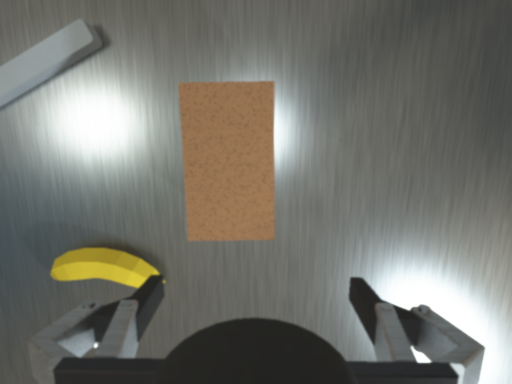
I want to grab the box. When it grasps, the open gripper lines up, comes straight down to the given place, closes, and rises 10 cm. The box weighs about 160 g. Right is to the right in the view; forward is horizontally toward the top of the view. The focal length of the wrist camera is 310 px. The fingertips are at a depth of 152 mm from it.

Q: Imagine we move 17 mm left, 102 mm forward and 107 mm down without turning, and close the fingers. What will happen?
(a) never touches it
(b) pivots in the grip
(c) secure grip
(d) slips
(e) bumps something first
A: c

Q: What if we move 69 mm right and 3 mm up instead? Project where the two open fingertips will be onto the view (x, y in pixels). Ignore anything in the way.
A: (304, 289) and (494, 291)

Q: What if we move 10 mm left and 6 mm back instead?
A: (144, 297) and (327, 299)
